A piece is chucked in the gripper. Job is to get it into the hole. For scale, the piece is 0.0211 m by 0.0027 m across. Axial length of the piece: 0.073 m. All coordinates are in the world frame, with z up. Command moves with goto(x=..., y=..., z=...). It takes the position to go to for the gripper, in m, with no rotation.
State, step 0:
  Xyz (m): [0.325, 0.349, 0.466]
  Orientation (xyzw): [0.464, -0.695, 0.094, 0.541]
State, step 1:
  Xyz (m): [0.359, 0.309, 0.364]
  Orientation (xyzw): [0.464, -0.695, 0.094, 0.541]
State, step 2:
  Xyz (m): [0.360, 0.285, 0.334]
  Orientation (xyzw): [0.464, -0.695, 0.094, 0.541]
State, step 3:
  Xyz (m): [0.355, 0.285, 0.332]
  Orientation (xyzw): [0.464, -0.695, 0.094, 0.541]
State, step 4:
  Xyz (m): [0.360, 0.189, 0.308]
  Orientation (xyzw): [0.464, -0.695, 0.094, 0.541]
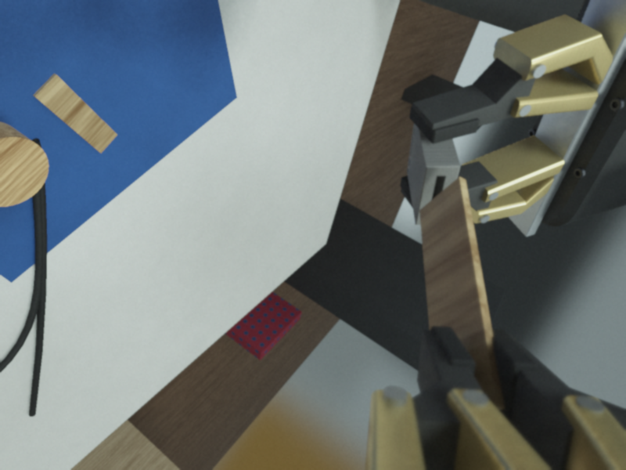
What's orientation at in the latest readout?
[0.464, -0.695, 0.094, 0.541]
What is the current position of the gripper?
[0.360, 0.189, 0.308]
